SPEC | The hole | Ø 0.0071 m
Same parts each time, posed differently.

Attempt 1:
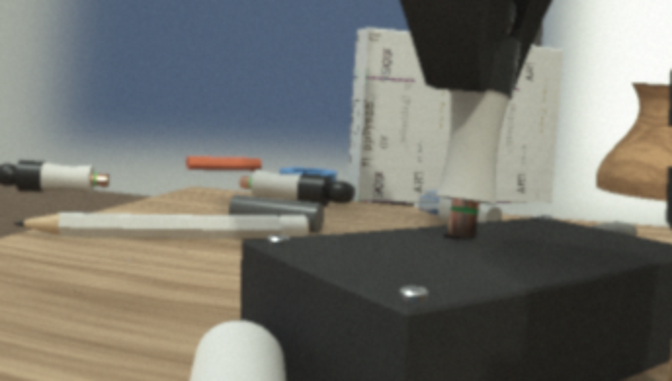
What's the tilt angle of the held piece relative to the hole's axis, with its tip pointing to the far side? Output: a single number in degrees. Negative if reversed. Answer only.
-10
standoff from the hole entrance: 1 mm

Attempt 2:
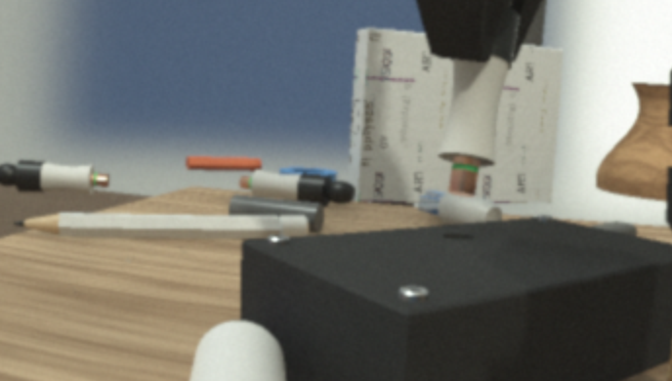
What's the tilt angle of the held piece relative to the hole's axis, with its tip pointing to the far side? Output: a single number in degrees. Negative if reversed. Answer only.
-16
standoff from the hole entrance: 9 mm

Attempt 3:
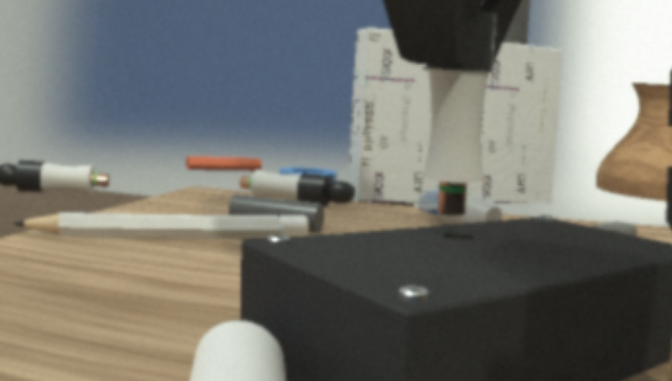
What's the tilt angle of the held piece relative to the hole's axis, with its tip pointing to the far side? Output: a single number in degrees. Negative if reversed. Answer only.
3
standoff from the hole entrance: 5 mm

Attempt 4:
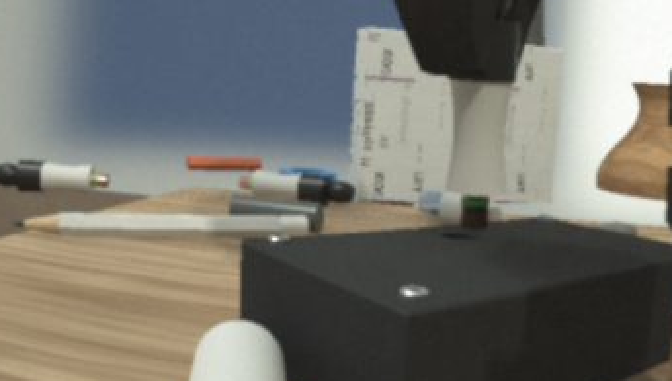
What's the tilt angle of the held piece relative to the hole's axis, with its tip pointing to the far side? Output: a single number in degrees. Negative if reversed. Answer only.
4
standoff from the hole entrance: 3 mm

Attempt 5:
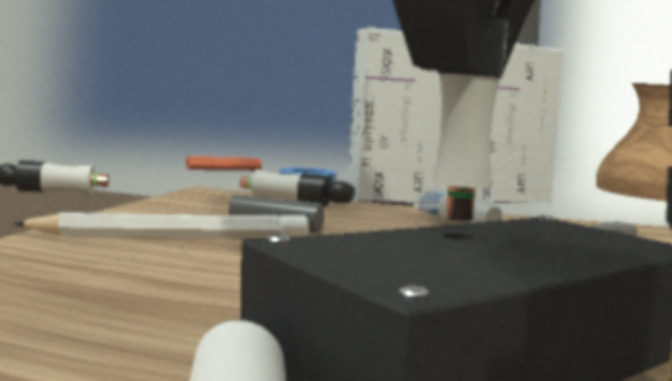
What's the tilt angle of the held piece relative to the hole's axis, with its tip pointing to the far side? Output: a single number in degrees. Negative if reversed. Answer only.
0
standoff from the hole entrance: 4 mm

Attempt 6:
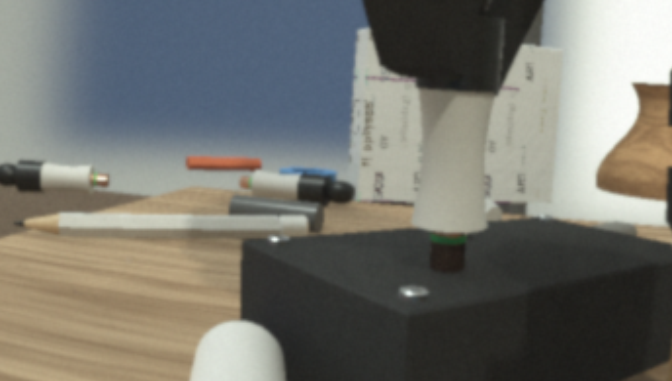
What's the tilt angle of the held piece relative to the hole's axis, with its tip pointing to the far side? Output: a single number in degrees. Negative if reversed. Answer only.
2
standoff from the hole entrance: 0 mm

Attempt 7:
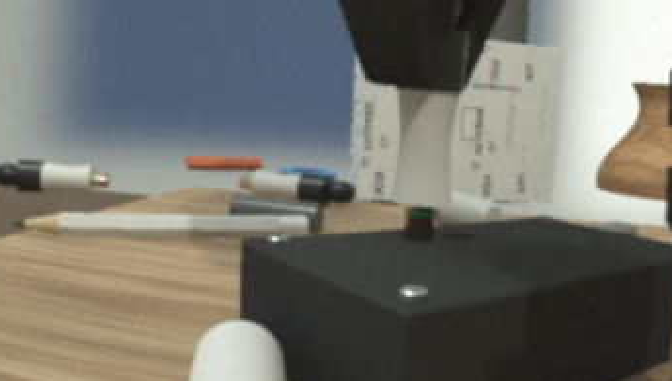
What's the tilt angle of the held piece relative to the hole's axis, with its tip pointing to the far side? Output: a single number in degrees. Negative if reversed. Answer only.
0
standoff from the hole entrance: 0 mm

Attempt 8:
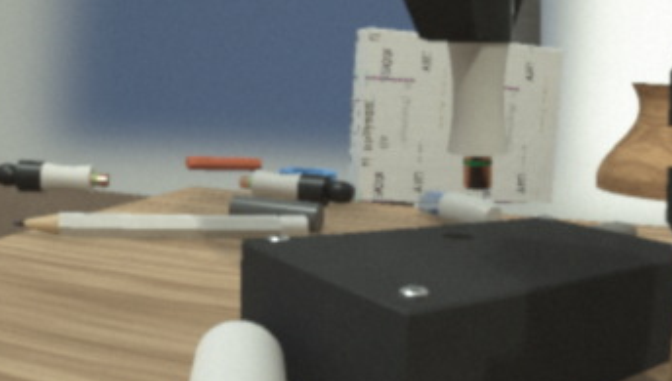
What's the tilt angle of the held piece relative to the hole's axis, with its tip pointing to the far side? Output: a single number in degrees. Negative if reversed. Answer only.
7
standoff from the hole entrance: 12 mm
